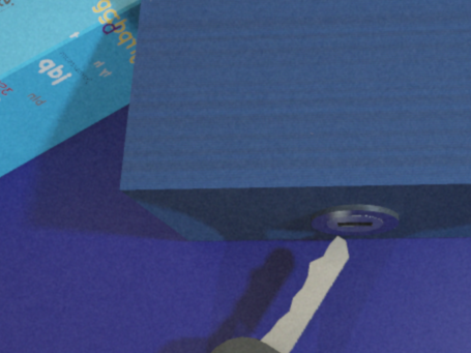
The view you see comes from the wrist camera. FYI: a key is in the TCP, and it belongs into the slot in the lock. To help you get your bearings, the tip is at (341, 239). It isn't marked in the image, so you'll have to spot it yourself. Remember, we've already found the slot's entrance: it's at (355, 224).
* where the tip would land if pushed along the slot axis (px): (341, 228)
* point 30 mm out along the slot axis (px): (356, 351)

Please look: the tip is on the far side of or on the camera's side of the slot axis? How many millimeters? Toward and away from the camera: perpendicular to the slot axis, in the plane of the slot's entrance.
3.4 mm to the far side

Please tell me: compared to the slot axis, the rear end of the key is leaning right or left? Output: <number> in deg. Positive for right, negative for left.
-32

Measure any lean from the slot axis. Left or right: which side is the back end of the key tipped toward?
Left
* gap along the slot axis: 3.0 mm
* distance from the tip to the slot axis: 4.8 mm
